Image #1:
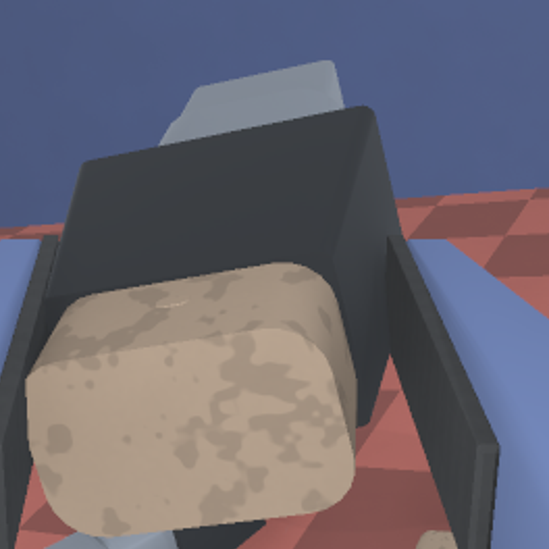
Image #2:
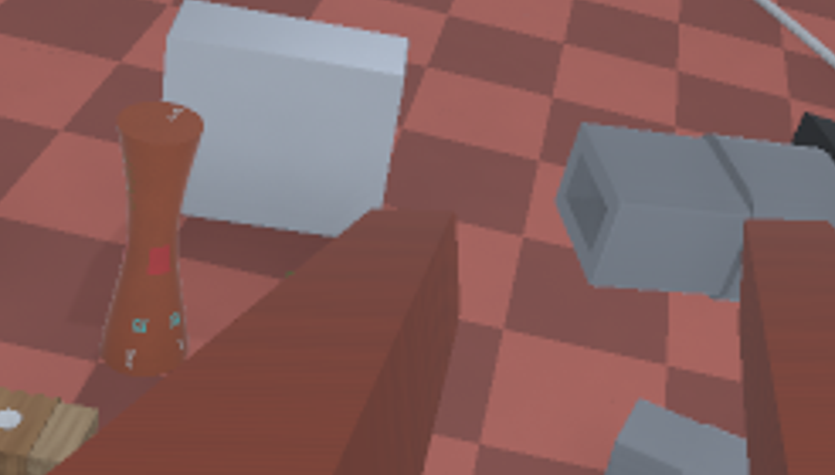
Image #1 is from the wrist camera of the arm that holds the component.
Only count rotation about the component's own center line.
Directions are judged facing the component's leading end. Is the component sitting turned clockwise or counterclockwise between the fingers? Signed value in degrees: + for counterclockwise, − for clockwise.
-15

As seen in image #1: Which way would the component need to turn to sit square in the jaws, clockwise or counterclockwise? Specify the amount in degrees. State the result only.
Clockwise, 15°

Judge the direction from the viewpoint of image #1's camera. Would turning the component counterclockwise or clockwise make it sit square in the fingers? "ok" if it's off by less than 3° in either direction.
Clockwise

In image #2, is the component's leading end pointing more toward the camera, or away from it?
Toward
